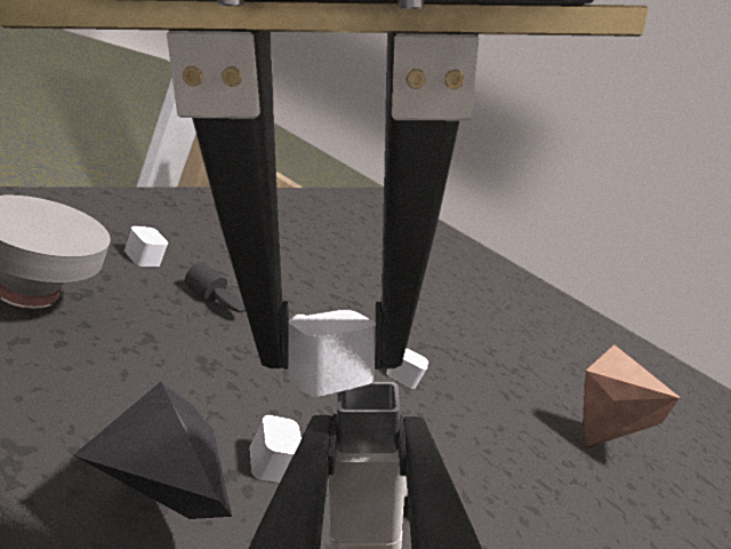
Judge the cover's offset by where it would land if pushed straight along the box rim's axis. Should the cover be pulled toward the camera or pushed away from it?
pulled
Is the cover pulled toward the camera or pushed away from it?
pushed
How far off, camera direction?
4 mm too far from the camera.
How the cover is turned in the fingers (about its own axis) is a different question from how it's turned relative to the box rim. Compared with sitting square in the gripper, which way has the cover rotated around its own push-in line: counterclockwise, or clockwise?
It has rotated counterclockwise, by 32 degrees.
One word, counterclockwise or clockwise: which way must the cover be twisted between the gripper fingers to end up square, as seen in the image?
clockwise
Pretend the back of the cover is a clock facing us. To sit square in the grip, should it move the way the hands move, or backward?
It should move the way the hands move, 32°.
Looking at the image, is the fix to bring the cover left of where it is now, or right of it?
The fix is to bring it right.
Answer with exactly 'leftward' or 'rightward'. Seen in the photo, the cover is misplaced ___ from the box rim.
leftward
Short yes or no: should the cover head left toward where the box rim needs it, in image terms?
No
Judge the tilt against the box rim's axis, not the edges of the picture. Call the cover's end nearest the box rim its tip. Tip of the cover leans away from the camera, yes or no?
No
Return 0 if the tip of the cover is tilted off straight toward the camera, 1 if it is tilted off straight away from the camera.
0
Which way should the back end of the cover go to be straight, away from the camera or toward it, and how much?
Toward the camera, 14 degrees.
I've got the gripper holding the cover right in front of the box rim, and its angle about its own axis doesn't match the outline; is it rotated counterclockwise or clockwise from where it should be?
It's rotated 32° counterclockwise from where it should be.
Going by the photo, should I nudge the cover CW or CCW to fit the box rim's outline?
Nudge it 32° CW.
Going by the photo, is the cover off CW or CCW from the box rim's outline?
It's off 32° CCW.
